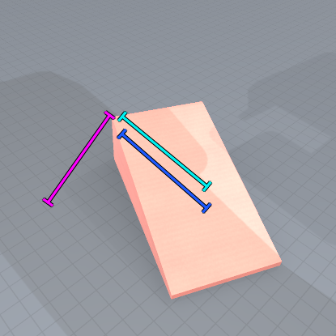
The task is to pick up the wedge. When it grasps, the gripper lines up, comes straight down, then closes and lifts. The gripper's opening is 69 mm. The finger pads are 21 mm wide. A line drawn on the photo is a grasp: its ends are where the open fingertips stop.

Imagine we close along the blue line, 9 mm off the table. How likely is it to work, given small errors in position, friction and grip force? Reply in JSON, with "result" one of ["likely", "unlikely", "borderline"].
{"result": "unlikely"}
